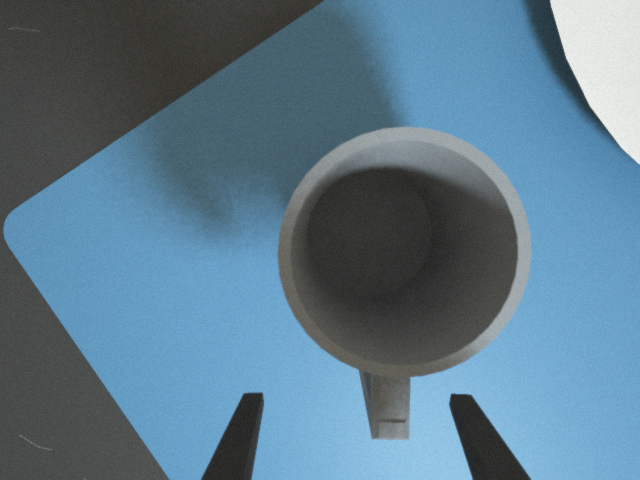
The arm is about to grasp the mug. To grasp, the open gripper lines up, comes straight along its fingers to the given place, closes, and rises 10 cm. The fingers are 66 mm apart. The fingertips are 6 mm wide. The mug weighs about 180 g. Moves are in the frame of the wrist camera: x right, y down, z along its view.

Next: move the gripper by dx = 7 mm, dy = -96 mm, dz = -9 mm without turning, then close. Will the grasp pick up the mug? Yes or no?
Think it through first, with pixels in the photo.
Open fingertips: (281, 120) and (482, 118)
Their height above the table: 61 mm
Way in: clear.
The fingers overlap it by 27 mm from their tips.
They meet a corner or a slope.
That's too steep for friction to hold.
Answer: No

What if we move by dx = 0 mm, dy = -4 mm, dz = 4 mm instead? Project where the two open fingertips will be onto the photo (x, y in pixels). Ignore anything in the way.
(265, 382) and (446, 383)

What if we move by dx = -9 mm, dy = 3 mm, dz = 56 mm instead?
(262, 355) and (391, 356)
